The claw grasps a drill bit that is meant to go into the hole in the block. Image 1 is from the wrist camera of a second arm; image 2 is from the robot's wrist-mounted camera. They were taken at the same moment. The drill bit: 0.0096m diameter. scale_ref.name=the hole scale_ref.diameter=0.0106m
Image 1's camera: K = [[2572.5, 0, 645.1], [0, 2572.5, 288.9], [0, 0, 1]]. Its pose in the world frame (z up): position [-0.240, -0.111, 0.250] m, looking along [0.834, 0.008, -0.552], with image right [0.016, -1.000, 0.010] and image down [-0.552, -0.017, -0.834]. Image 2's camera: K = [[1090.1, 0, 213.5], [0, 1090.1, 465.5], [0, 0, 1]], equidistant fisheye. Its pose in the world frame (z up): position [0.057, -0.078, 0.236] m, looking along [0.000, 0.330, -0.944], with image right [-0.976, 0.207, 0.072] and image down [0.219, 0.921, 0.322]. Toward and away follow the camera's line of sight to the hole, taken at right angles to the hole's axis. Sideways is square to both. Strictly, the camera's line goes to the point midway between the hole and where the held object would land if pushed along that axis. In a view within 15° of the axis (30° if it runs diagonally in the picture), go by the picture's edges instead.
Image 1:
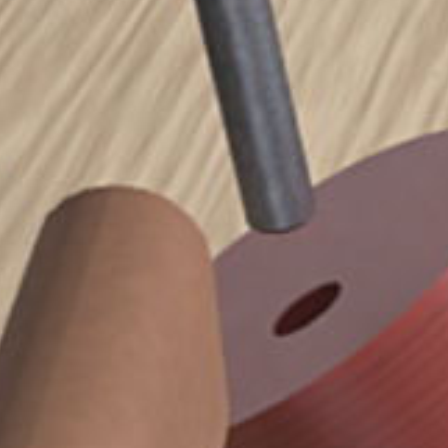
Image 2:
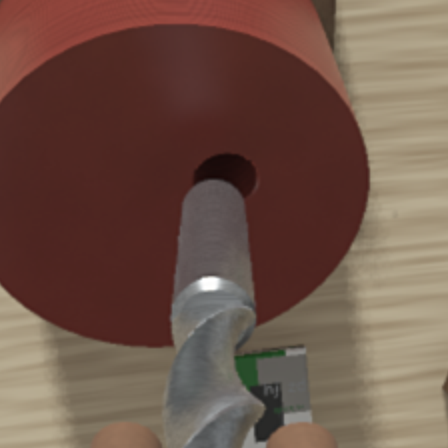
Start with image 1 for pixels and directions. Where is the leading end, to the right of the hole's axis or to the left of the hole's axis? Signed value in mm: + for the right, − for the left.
4.5

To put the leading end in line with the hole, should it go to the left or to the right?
left

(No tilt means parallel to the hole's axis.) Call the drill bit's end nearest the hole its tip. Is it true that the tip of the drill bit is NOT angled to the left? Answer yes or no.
no

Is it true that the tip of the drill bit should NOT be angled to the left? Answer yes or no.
yes
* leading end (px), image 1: (282, 221)
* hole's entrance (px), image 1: (306, 309)
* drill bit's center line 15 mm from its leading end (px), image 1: (259, 118)
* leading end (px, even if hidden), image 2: (213, 208)
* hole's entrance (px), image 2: (225, 180)
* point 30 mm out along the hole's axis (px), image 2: (247, 303)
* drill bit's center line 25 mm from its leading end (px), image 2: (213, 257)
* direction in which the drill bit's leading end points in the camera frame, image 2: [0.00, -0.48, 0.88]
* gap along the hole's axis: 11.7 mm
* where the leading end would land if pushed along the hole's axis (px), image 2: (206, 165)
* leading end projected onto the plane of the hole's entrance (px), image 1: (332, 287)

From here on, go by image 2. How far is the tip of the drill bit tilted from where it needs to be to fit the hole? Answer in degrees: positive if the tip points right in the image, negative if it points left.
+2°
